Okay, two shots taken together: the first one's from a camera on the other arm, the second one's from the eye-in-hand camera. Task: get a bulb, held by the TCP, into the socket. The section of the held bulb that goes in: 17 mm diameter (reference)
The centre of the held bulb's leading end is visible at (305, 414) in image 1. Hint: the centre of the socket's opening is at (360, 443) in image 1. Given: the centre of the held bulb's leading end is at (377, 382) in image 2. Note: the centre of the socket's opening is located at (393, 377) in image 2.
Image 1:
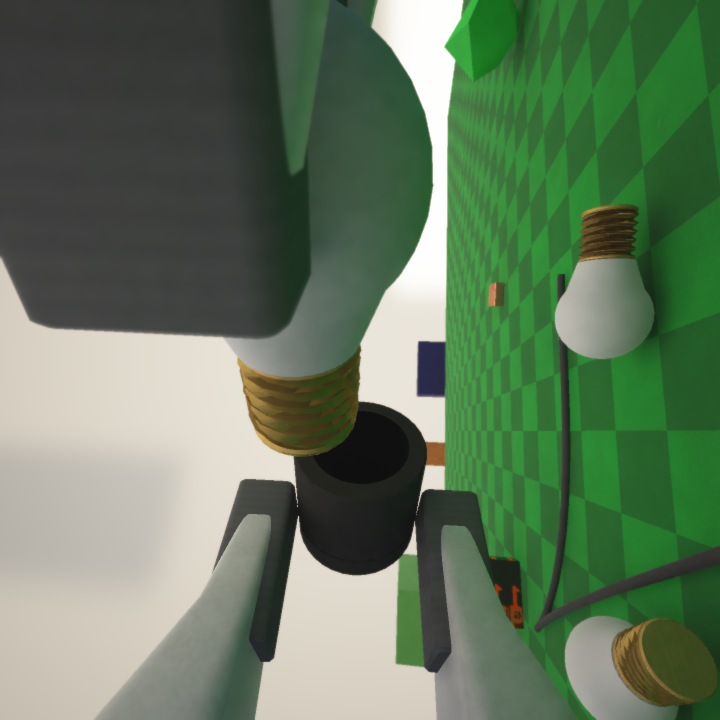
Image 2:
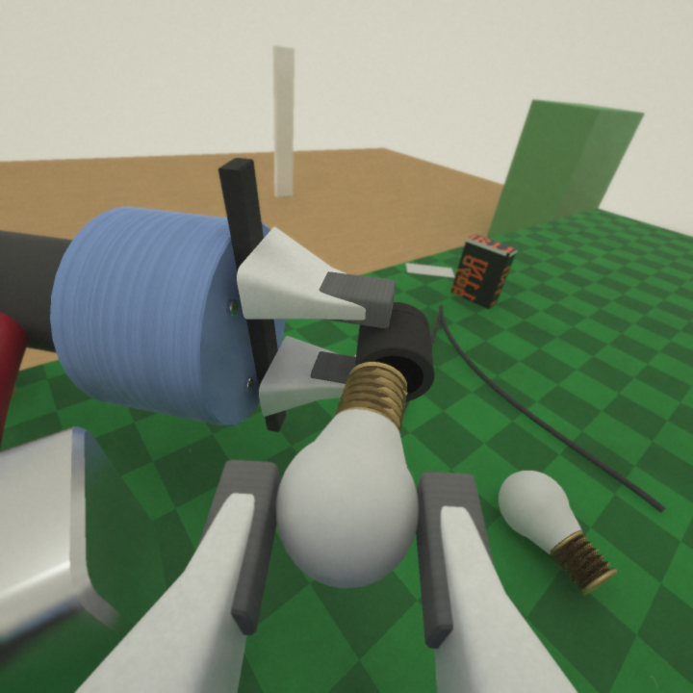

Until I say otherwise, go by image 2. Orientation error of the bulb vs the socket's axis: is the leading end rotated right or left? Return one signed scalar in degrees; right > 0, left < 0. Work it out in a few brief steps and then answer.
Leading end at (377, 382)
30 mm back along its center line: (353, 480)
If it were straight, that would be at (372, 483)
The difference has a component of 19.6 px left
At about 4.62 px/mm, that's 19.6 / 4.62 = 4.2 mm
Its back end leans asin(4.2 / 30) = 8° that way, so its leading end points right
=> 8
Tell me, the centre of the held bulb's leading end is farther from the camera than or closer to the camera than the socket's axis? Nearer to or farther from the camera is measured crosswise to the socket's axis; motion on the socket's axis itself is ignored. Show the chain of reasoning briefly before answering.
Image 2: leading end at (377, 382), socket at (393, 377)
Image 1: leading end at (305, 414), socket at (360, 443)
Let g be the gap along the axis, d the offset away from image 2's camera, and s the offset to the right in image 2
s ≈ -4.7 mm
In image 2 it looks 1.6 mm out along the axis: 0.71 g + 0.7 d + 0.02 s = 1.6
In image 1 it looks -9.0 mm across the axis (right is positive): 1.0 d - 0.07 s = -9.0
Solving: g = 11.6 mm, d = -9.3 mm
=> Closer
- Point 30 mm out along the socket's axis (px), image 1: (368, 297)
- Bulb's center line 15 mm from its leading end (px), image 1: (298, 342)
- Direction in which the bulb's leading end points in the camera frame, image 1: [-0.04, 0.73, 0.68]
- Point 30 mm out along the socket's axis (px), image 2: (393, 462)
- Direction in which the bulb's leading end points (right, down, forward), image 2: [0.24, -0.64, 0.73]
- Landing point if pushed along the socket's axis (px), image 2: (379, 354)
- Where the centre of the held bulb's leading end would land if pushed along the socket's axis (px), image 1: (308, 463)
